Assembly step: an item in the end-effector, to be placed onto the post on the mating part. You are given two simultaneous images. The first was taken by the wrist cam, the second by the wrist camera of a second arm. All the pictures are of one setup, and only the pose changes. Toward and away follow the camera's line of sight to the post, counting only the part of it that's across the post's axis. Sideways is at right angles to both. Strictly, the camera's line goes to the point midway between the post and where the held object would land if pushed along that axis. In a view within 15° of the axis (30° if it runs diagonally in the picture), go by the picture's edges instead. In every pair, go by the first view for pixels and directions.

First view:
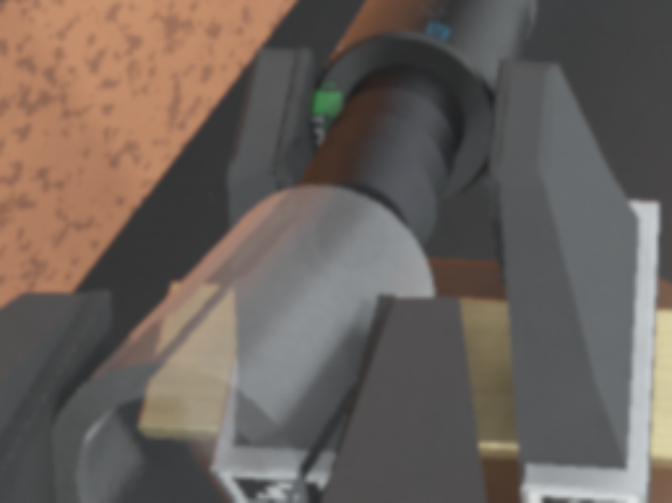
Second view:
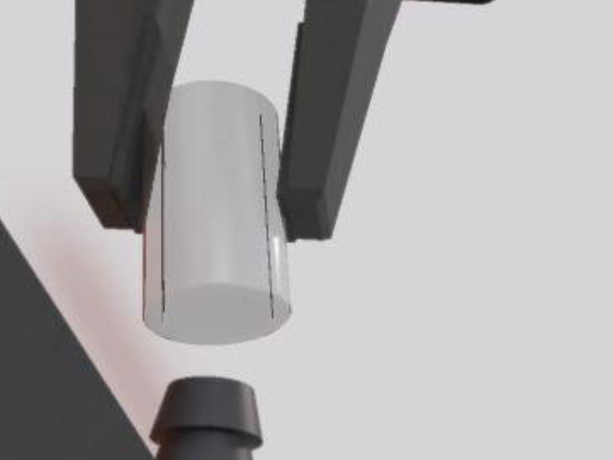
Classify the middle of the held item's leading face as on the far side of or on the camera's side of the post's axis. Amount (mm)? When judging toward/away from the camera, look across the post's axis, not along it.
0 mm
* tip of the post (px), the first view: (352, 236)
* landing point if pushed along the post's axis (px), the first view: (352, 236)
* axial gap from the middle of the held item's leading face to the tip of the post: 10 mm

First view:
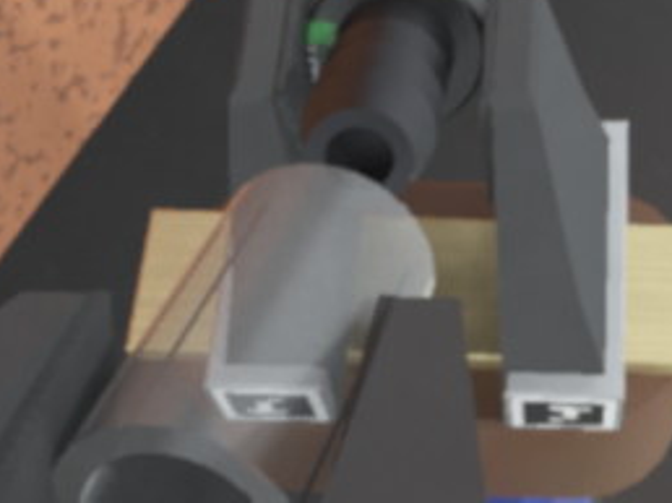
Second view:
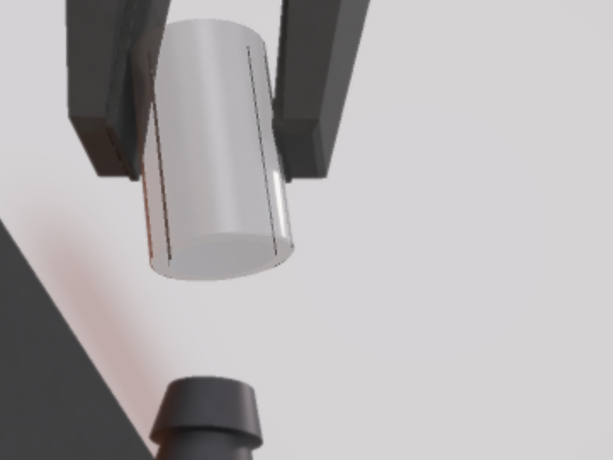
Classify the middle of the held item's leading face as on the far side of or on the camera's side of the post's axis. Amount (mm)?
0 mm
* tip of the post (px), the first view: (359, 159)
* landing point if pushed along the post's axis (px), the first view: (359, 160)
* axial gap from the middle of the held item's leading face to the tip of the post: 19 mm

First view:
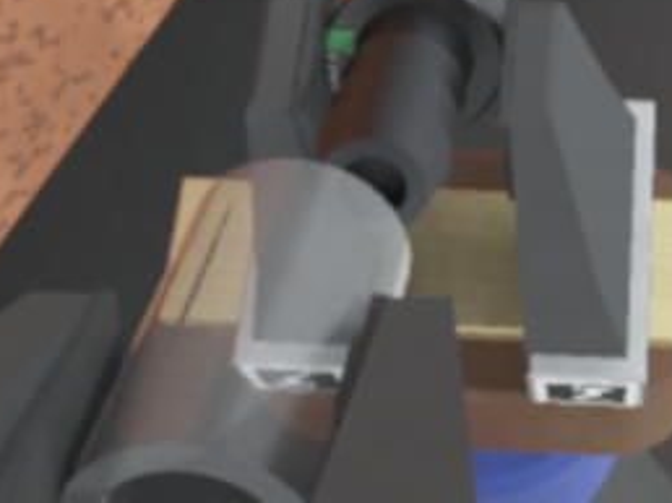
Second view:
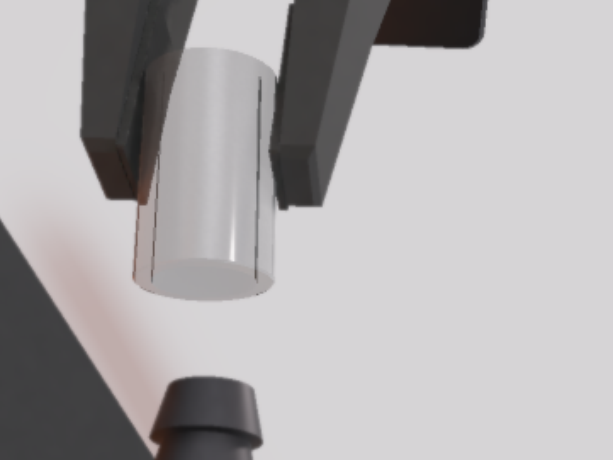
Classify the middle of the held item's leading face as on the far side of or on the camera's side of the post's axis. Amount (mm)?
3 mm to the camera's side
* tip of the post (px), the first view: (372, 187)
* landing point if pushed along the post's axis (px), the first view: (338, 147)
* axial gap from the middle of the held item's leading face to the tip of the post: 17 mm

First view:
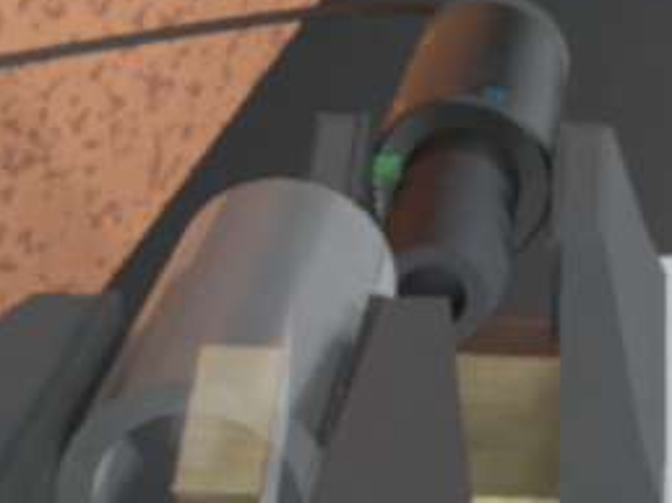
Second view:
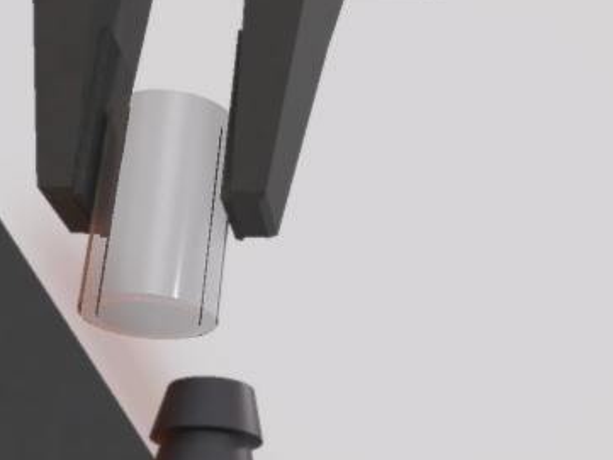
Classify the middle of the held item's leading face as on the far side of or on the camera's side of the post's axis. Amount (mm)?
4 mm to the camera's side
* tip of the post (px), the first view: (431, 297)
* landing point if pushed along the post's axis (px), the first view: (314, 217)
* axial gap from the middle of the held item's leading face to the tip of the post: 13 mm
